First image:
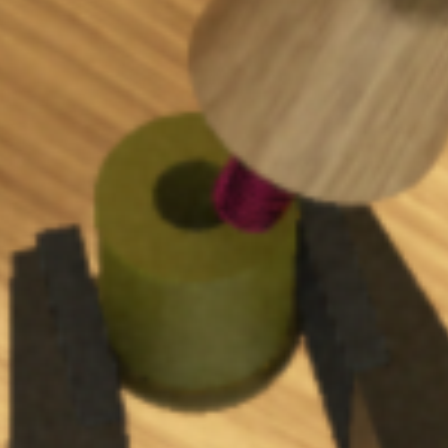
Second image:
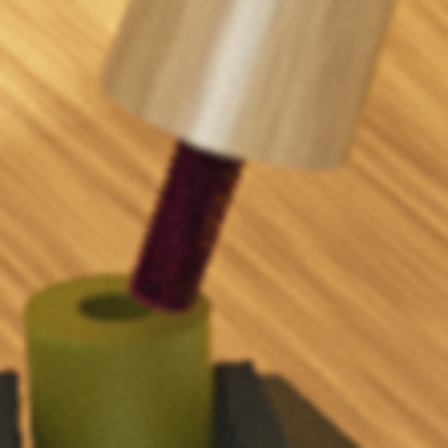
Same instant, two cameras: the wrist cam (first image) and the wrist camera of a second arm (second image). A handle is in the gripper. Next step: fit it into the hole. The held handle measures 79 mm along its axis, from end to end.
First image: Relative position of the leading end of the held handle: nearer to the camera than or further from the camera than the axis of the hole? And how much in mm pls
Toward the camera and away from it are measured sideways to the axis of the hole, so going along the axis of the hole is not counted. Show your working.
The first image: tip at (246, 202), hole at (196, 195)
The second image: tip at (159, 297), hole at (117, 306)
Let g be the gap along the axis, d the offset away from the first image's camera, and s the offset to the right in the first image
s ≈ 5.3 mm
In the first image it looks -0.8 mm out along the axis: 0.55 g + 0.83 d - 0.02 s = -0.8
In the second image it looks 0.9 mm out along the axis: 0.93 g + 0.37 d - 0.08 s = 0.9
Solving: g = 2.4 mm, d = -2.4 mm
Final answer: Nearer, 2.4 mm
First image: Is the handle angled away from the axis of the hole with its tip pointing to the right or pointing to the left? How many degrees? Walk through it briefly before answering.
Tip at (246, 202)
30 mm back along its center line: (354, 30)
If it were straight, that would be at (253, 23)
The difference has a component of 101.9 px to the right
At about 10.78 px/mm, that's 101.9 / 10.78 = 9.5 mm
Its tail end leans asin(9.5 / 30) = 18° that way, so its tip points to the left
Final answer: Left, 18 degrees
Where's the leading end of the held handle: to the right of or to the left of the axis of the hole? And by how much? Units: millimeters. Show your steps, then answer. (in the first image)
Tip at (246, 202), hole at (196, 195)
Gap along the axis ≈ 2.3 mm
Pushed straight in, it lands at (246, 215)
Its miss has a component of 50.8 px to the right
Scale that way ≈ 9.67 px/mm
Offset = 50.8 / 9.67 = 5.3 mm
Final answer: Right, 5.3 mm
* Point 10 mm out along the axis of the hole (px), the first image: (196, 139)
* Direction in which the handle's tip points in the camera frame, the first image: [-0.35, 0.57, 0.75]
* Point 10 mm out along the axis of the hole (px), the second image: (115, 220)
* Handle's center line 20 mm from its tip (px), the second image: (220, 124)
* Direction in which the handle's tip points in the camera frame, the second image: [-0.27, 0.87, 0.41]
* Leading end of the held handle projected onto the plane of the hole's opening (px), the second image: (160, 317)
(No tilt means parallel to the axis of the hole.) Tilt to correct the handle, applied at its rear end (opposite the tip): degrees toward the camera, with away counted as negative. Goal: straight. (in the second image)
-2°
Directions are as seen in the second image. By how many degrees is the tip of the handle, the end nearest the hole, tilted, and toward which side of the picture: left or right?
18° to the left
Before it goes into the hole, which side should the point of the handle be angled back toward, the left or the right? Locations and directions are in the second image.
It should be angled back toward the right.
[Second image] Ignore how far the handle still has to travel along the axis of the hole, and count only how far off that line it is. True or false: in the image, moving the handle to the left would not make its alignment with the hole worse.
True
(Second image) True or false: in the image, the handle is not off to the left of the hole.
True
